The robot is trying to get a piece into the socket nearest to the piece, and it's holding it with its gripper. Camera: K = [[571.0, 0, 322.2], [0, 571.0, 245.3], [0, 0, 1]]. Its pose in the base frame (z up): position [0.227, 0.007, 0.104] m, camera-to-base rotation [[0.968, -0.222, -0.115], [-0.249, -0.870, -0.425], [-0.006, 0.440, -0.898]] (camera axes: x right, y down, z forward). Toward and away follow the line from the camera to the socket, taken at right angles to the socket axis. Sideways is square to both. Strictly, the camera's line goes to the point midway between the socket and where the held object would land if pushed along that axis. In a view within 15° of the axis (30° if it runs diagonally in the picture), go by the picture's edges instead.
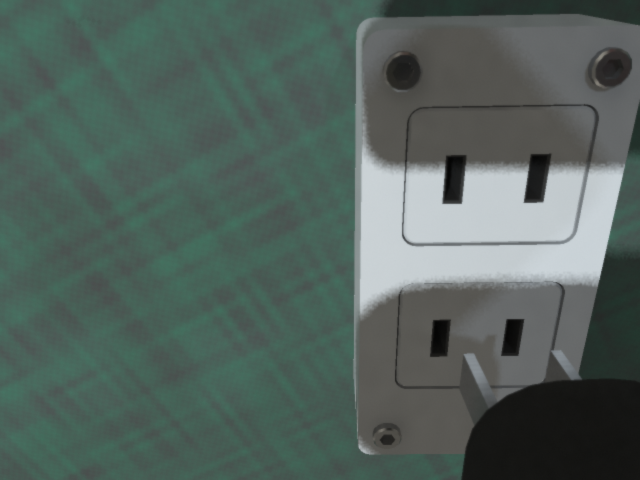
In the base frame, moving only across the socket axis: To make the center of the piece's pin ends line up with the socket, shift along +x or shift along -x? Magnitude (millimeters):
-x, 1.7 mm
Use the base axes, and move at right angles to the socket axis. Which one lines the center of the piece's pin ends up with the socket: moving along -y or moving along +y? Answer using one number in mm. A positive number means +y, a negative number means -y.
-5.9
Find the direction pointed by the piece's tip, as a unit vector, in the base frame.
[-0.06, 0.00, -1.00]
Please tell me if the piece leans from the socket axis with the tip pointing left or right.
left
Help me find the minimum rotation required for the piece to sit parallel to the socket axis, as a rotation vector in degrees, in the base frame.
[0, -4, 0]
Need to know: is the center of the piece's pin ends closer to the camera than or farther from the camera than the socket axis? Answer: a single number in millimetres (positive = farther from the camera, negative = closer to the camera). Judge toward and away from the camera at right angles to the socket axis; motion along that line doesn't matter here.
-5.4
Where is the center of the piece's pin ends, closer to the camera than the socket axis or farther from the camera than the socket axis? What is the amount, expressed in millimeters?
closer, 5.4 mm
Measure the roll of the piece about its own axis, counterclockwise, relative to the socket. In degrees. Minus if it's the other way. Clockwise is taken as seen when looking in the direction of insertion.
-0.8
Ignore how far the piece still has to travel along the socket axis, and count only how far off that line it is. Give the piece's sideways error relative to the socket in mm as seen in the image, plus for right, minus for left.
+2.8 mm
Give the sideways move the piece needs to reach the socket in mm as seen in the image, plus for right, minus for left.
-2.8 mm
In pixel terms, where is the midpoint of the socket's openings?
[476, 338]
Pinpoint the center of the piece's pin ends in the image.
[508, 368]
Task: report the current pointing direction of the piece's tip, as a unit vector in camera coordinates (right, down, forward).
[-0.06, -0.43, 0.90]
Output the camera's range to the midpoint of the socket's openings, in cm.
10.5 cm
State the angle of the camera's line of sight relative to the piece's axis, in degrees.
42.5 degrees
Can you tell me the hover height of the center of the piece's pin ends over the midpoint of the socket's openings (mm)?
16.1 mm
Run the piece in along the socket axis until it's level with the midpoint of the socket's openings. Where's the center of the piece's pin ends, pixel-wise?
[481, 308]
